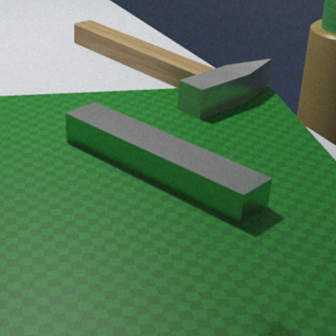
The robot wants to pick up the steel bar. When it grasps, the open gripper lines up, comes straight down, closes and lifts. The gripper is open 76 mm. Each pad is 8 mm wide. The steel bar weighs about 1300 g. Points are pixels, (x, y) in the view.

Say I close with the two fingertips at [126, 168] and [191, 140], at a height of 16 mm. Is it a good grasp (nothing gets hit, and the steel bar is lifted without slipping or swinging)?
Yes.
